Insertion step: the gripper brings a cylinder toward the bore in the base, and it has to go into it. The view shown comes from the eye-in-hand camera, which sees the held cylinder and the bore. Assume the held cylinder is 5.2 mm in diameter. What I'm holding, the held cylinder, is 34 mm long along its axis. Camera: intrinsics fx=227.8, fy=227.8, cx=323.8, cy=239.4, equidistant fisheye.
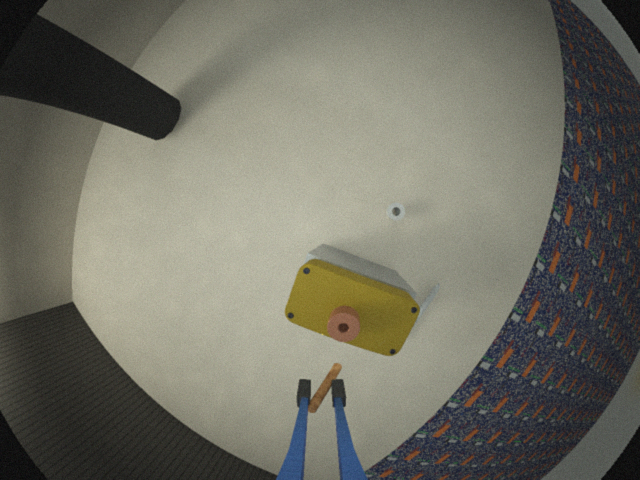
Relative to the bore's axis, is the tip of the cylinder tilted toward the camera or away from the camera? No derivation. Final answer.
toward
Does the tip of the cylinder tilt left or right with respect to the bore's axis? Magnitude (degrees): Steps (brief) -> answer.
Tip at (338, 365)
30 mm back along its center line: (314, 404)
If it were straight, that would be at (333, 401)
The difference has a component of 18.8 px left
At about 2.15 px/mm, that's 18.8 / 2.15 = 8.7 mm
Its tail end leans asin(8.7 / 30) = 17° that way, so its tip points right
=> right, 17°
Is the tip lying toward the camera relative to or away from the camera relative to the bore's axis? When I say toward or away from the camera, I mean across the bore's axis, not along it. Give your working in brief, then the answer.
Tip at (338, 365), bore at (343, 328)
Gap along the axis ≈ 21.0 mm
Pushed straight in, it lands at (340, 347)
Its miss has a component of 19.7 px away from the camera
Scale that way ≈ 1.34 px/mm
Offset = 19.7 / 1.34 = 14.7 mm
=> away
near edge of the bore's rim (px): (343, 323)
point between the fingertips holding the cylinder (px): (321, 384)
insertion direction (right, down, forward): [0.12, -0.06, 0.99]
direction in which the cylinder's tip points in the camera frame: [0.41, -0.23, 0.88]
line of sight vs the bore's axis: 26°
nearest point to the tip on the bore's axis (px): (341, 344)
